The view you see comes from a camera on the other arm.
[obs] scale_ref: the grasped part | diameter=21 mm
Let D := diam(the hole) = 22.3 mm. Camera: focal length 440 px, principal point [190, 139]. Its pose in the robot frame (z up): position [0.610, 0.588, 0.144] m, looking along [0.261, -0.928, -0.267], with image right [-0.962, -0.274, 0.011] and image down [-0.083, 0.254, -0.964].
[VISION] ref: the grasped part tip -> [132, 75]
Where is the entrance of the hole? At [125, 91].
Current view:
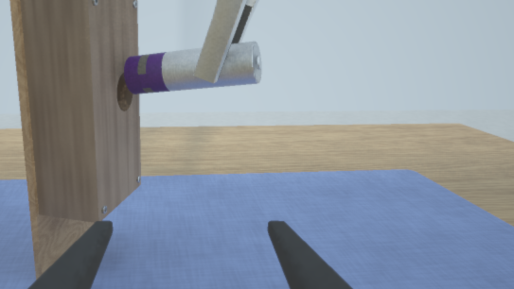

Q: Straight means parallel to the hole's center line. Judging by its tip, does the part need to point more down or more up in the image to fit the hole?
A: up

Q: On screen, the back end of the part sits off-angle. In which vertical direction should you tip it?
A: Down

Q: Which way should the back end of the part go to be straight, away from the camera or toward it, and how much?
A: Away from the camera, 6 degrees.

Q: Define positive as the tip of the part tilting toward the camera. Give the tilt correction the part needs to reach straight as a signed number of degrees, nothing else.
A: 6

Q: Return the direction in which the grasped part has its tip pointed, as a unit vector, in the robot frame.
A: [0.99, -0.07, -0.15]

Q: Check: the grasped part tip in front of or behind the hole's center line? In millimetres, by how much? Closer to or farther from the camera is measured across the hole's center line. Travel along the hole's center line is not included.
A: 3 mm in front

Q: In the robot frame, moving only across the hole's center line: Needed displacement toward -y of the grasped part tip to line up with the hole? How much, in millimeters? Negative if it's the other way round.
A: +1

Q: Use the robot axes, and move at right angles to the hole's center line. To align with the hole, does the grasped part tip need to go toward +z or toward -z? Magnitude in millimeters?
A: 10 mm -z

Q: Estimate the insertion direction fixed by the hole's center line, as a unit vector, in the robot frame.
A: [1.00, 0.00, 0.00]

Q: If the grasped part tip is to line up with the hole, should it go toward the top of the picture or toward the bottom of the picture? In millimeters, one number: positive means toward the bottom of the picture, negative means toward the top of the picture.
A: +9

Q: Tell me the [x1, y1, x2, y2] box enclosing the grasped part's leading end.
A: [123, 56, 141, 94]

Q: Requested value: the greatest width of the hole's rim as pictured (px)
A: 39

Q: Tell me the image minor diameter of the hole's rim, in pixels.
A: 16

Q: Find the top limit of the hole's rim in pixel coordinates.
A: [125, 71]

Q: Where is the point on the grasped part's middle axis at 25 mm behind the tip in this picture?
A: [174, 71]

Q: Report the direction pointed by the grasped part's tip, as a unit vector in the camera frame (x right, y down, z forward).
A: [-0.93, 0.04, 0.37]

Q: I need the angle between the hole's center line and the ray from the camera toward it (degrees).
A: 66

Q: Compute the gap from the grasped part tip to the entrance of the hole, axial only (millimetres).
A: 6

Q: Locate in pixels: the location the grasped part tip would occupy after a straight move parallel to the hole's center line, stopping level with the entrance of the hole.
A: [123, 75]

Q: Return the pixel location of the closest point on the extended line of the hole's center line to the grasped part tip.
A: [134, 92]
